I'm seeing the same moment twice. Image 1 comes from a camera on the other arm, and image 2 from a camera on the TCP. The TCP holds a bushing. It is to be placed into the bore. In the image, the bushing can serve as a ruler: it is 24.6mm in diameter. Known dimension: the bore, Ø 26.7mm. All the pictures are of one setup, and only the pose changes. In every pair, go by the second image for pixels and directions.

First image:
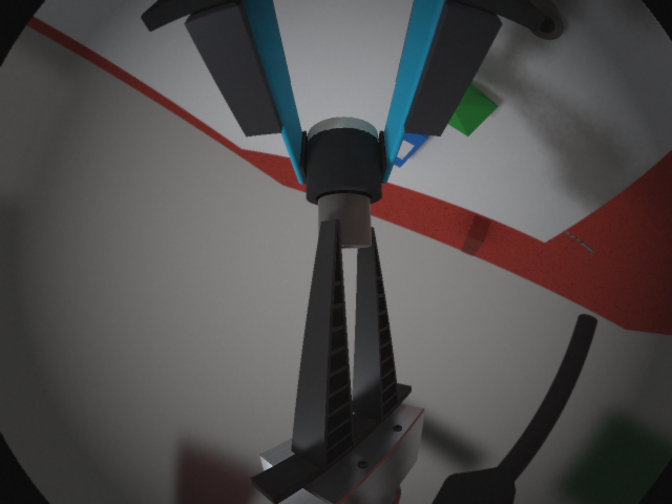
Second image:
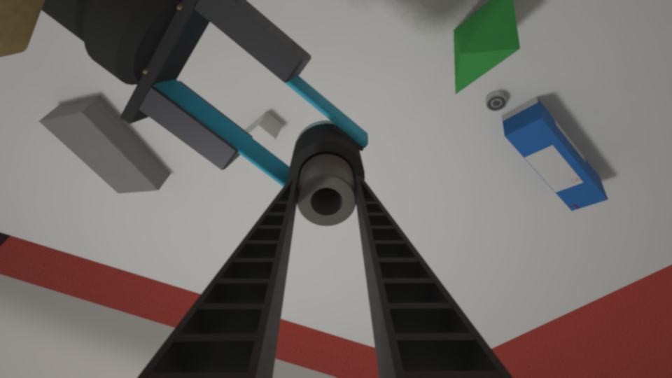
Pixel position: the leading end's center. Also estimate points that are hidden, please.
(326, 179)

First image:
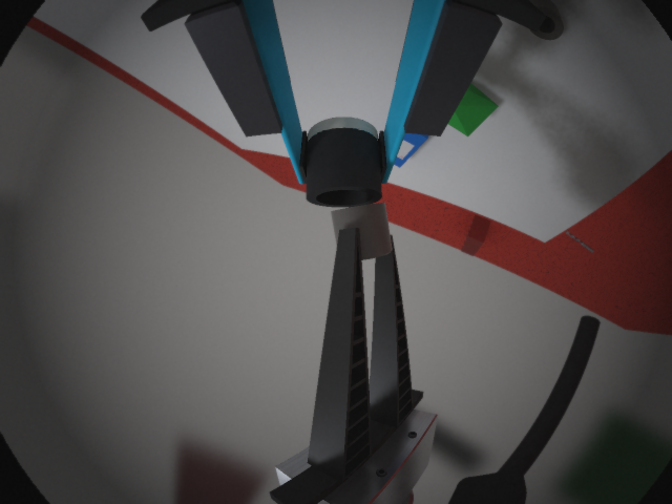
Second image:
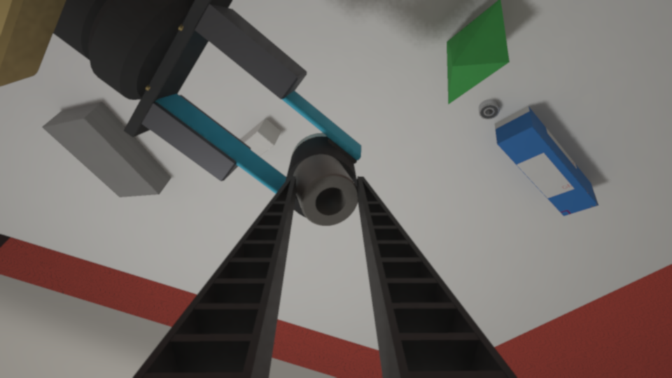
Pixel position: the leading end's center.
(318, 179)

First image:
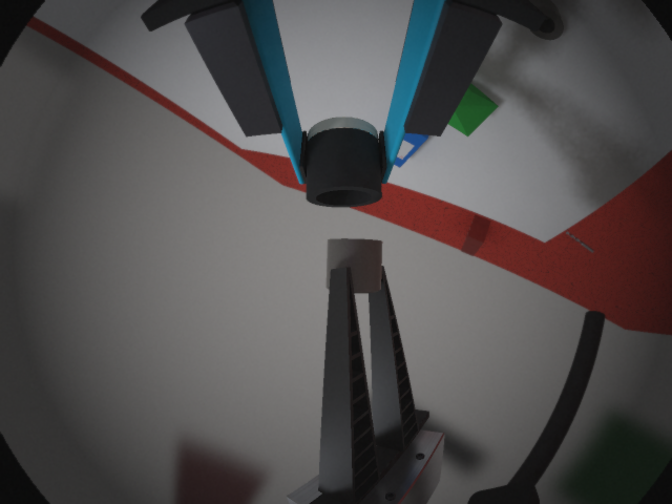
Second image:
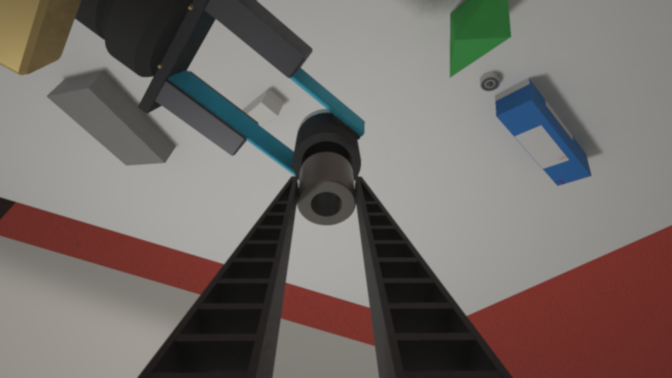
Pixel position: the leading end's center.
(326, 174)
